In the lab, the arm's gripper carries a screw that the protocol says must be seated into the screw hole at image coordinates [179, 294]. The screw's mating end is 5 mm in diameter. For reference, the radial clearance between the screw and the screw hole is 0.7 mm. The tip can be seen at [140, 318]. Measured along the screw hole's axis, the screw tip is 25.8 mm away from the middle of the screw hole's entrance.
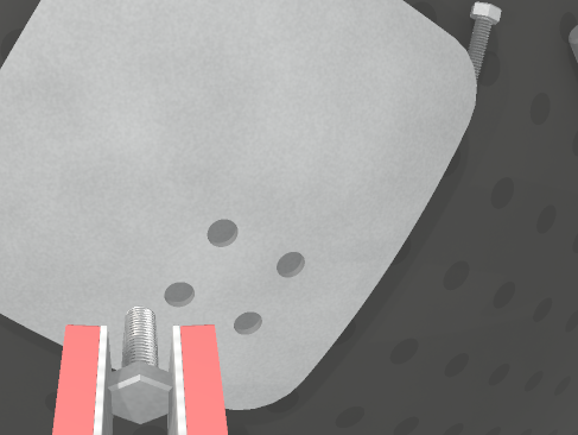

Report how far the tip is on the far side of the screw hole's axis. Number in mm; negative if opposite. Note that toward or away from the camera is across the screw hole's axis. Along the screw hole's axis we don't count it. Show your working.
Tip at [140, 318], screw hole at [179, 294]
Gap along the axis ≈ 25.8 mm
Pushed straight in, it lands at [136, 252]
Its miss has a component of 48.3 px towards the camera
Scale that way ≈ 4.05 px/mm
Offset = 48.3 / 4.05 = 11.9 mm
Final answer: -11.9

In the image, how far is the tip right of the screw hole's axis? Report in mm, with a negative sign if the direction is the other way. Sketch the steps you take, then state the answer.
Tip at [140, 318], screw hole at [179, 294]
Gap along the axis ≈ 25.8 mm
Pushed straight in, it lands at [136, 252]
Its miss has a component of 36.8 px left
Scale that way ≈ 4.84 px/mm
Offset = 36.8 / 4.84 = 7.6 mm
Final answer: -7.6

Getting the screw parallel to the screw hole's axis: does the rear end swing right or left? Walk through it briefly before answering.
Tip at [140, 318]
20 mm back along its center line: [140, 396]
If it were straight, that would be at [145, 397]
The difference has a component of 5.1 px left
At about 8.2 px/mm, that's 5.1 / 8.2 = 0.6 mm
Its rear end leans asin(0.6 / 20) = 2° that way, so its tip points right
Final answer: right

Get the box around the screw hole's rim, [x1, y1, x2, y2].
[164, 282, 194, 307]

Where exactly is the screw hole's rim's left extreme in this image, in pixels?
[164, 297]

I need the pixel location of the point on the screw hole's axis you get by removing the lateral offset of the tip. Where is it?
[195, 365]

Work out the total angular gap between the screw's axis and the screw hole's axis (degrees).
2 degrees
